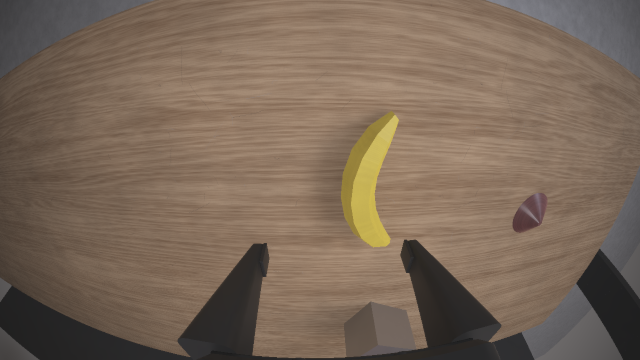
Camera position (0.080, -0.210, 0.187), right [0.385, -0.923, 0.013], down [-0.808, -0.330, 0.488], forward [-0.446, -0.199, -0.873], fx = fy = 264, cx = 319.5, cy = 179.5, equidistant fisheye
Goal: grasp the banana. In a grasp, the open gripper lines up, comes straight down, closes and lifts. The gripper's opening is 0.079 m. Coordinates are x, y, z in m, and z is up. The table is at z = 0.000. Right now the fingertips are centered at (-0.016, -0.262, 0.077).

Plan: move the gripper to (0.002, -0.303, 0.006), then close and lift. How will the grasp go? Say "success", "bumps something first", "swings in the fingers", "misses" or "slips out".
success

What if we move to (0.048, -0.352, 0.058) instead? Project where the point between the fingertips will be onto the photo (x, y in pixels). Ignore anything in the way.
(490, 193)

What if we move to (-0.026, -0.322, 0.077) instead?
(408, 280)

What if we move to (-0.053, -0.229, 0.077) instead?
(264, 274)
